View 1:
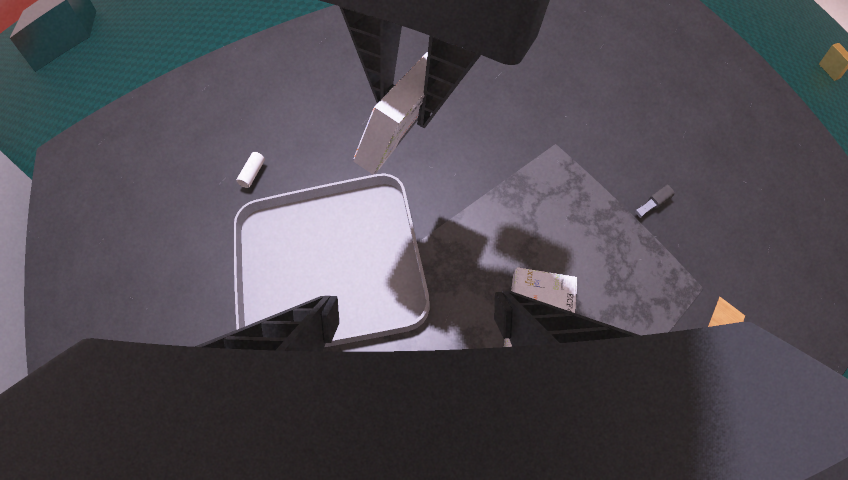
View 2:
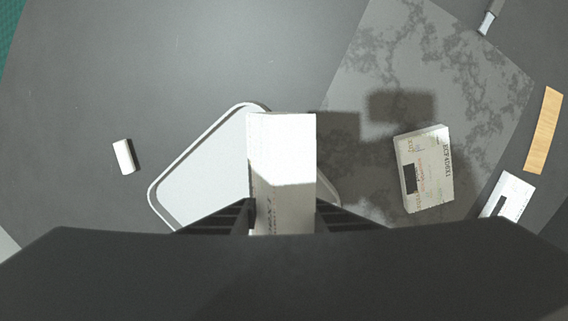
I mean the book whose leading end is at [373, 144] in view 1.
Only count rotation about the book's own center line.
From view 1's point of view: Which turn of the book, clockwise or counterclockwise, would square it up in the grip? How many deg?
15° counterclockwise
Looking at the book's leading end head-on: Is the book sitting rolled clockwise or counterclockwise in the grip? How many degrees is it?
15° clockwise
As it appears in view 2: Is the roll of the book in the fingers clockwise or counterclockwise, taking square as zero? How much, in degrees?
15° counterclockwise
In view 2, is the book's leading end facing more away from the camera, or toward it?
Away
